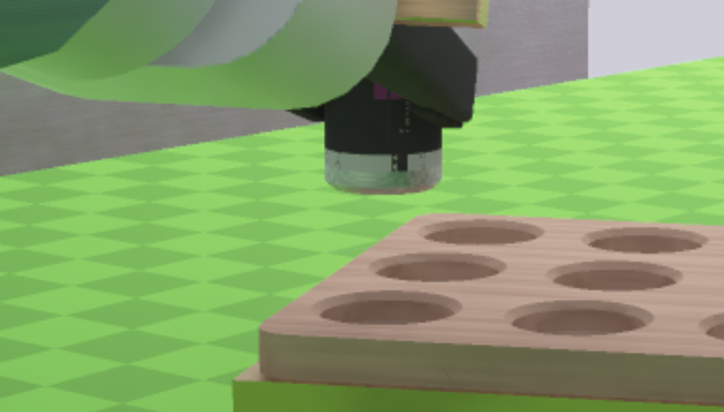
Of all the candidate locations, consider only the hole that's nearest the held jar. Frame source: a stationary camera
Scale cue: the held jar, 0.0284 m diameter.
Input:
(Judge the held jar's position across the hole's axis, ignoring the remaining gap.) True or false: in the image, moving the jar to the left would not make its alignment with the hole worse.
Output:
False

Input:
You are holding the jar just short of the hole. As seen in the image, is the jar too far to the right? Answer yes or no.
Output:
No

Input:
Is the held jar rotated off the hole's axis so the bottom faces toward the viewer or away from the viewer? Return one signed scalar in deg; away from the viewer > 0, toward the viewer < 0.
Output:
-1
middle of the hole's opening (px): [387, 307]
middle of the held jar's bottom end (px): [383, 186]
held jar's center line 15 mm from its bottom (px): [383, 126]
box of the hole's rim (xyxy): [319, 292, 454, 323]
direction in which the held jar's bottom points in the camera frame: [-0.03, 0.99, 0.14]
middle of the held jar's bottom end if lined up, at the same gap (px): [387, 185]
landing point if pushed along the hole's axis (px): [383, 308]
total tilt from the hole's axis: 1°
